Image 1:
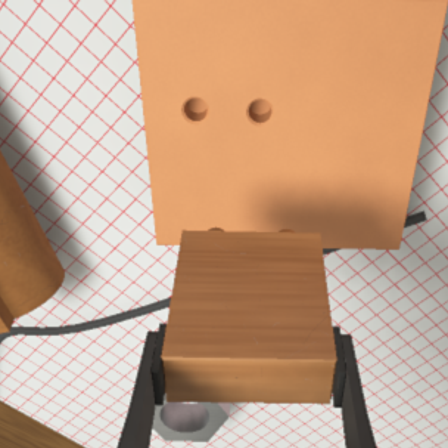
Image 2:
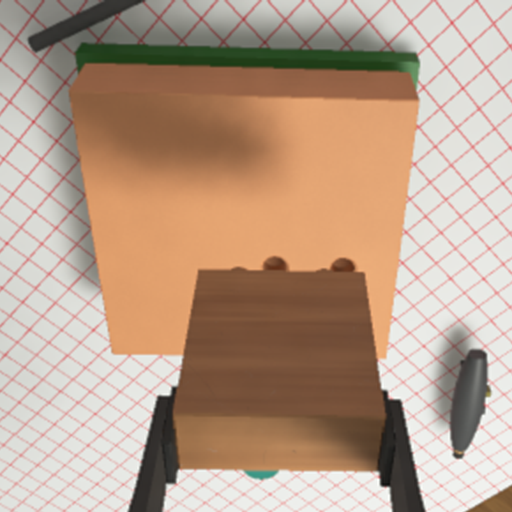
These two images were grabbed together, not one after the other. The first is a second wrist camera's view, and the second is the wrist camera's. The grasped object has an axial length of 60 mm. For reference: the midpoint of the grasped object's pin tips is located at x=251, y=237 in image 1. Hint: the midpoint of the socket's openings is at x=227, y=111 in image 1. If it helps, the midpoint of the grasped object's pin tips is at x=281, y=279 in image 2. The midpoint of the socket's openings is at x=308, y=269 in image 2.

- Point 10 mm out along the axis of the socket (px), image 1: x=226, y=124
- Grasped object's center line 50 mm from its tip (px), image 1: x=249, y=352
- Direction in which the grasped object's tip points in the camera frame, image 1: [-0.01, -0.68, 0.73]
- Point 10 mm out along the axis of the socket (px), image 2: x=309, y=286
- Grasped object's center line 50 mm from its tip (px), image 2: x=279, y=410
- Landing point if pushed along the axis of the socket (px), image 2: x=282, y=204
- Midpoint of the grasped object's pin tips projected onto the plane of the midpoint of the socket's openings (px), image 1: x=252, y=173
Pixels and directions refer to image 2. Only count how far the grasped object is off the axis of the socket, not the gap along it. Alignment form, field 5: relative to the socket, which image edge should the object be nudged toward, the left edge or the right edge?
Right edge
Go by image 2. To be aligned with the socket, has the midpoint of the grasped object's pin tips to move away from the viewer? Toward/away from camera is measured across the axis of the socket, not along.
Yes
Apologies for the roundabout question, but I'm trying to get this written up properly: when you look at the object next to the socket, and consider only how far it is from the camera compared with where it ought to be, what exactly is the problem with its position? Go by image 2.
It's too close to the camera
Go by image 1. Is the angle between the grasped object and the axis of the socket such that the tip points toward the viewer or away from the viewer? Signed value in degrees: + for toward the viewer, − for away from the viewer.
+1
